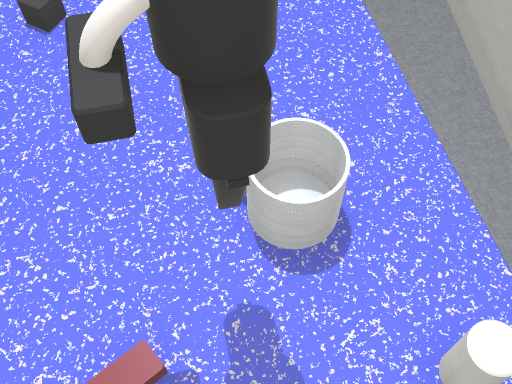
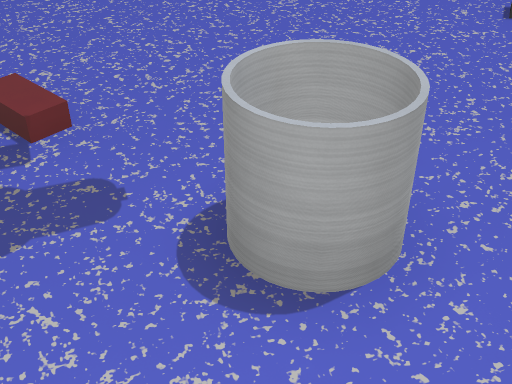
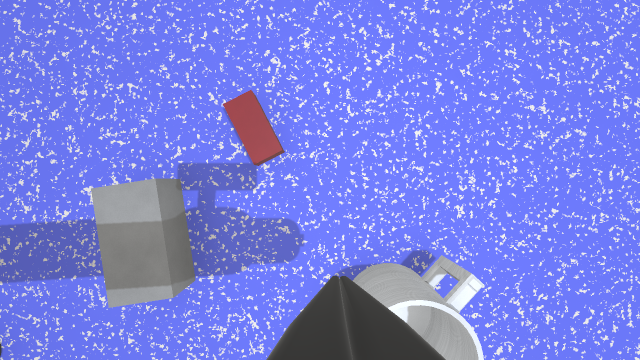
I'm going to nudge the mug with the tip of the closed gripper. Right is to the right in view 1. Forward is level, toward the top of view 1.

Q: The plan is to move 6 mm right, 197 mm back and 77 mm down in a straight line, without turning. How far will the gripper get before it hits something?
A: All the way
